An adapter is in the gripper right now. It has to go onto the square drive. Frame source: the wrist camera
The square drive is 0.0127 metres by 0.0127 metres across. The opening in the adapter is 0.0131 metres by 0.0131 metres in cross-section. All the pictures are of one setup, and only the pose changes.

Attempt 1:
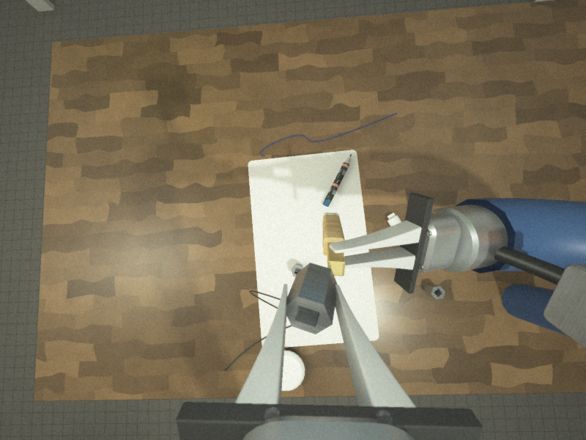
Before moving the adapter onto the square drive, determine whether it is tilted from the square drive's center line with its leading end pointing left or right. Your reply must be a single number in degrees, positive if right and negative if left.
10
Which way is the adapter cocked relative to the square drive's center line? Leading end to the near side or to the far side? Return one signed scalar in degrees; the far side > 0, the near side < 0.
-6
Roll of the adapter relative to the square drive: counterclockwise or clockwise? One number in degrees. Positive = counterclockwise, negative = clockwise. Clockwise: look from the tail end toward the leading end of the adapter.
-9
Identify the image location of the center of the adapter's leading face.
(317, 279)
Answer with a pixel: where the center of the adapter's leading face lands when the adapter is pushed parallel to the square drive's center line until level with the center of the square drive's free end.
(317, 268)

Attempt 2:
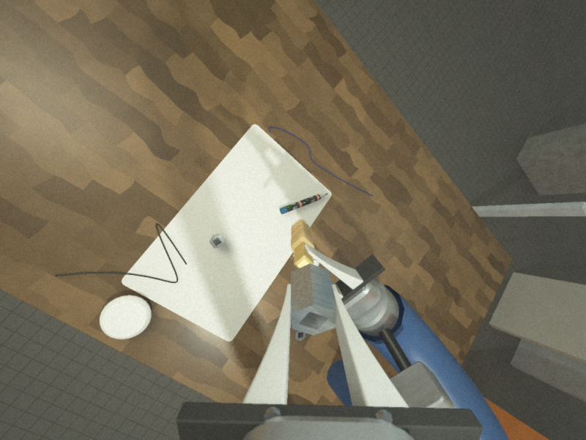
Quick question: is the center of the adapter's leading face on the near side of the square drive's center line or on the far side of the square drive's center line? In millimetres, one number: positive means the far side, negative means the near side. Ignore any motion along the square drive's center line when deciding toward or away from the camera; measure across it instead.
-5.0
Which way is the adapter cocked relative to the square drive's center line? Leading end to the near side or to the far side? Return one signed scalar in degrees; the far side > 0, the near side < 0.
-17
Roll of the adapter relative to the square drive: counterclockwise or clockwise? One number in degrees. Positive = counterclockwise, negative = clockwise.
20
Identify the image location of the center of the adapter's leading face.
(309, 278)
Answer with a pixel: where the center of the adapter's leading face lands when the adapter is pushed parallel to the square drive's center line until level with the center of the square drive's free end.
(307, 259)
